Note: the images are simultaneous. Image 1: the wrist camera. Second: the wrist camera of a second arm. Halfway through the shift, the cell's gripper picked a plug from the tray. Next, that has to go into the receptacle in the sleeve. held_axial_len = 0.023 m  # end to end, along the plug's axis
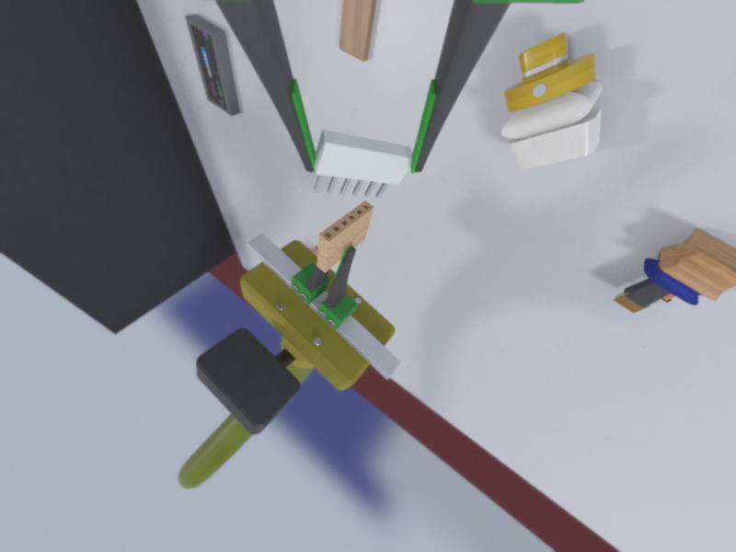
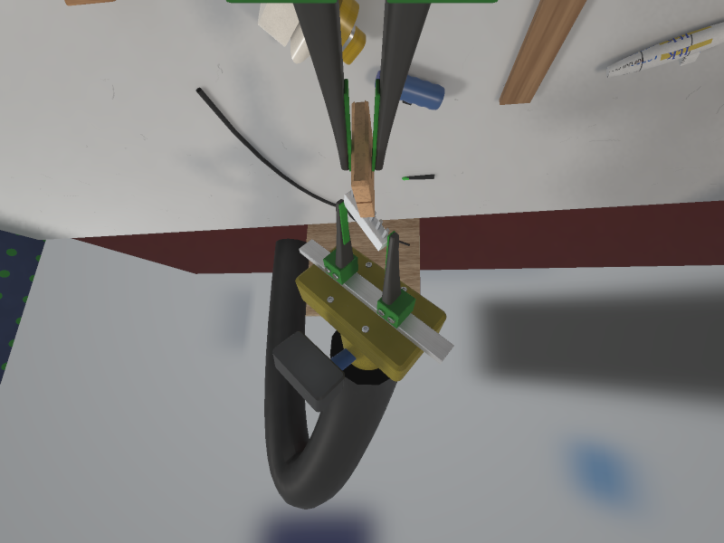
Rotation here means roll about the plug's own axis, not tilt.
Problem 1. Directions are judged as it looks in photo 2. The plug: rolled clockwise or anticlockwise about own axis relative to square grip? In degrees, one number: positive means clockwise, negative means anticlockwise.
13
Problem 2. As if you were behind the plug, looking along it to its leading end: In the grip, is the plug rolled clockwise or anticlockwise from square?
anticlockwise
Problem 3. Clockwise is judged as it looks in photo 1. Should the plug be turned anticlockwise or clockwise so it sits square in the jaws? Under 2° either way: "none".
clockwise
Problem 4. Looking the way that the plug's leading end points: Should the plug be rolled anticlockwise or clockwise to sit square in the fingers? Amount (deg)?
13° clockwise
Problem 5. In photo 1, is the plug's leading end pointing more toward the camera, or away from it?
away
